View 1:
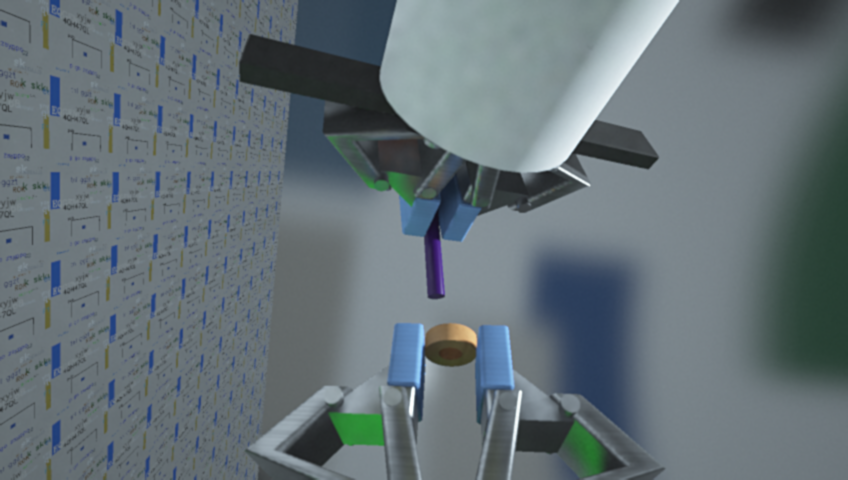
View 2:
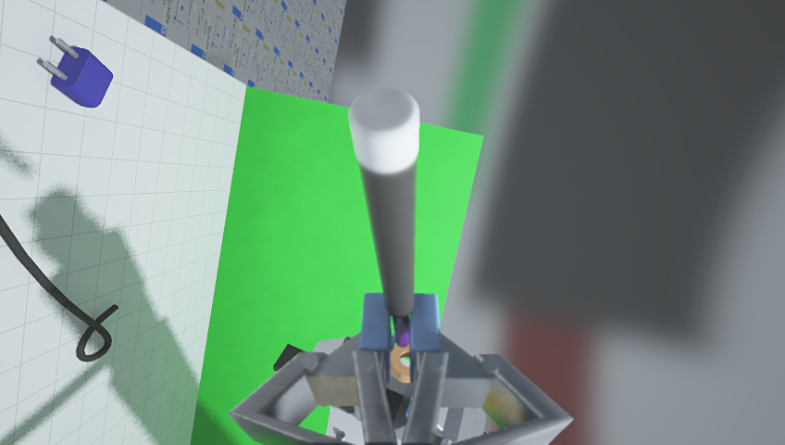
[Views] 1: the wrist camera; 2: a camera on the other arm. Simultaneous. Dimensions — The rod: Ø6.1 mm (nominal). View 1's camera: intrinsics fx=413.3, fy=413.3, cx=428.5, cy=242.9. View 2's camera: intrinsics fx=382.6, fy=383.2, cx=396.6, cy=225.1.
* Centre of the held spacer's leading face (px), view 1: (450, 337)
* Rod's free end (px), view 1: (436, 296)
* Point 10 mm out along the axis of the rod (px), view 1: (438, 325)
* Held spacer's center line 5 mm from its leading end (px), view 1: (450, 351)
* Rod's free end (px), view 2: (402, 340)
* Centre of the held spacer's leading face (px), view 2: (408, 358)
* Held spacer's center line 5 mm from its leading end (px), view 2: (406, 364)
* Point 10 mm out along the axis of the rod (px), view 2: (403, 345)
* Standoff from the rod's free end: 15 mm
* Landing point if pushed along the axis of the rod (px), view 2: (408, 351)
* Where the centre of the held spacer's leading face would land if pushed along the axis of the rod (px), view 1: (447, 292)

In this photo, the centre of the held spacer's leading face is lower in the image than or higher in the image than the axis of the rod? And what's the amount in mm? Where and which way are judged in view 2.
4 mm lower

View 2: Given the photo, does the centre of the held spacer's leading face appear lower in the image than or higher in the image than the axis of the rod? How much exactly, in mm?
4 mm lower

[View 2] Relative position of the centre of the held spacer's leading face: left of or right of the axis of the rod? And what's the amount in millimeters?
2 mm right

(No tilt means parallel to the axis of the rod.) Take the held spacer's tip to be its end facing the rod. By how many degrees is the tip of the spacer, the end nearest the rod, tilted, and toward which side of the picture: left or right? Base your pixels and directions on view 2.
12° to the right

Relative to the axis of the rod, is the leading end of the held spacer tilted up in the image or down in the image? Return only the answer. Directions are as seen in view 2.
Up

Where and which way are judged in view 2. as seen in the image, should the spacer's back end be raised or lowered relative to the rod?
it should be raised.
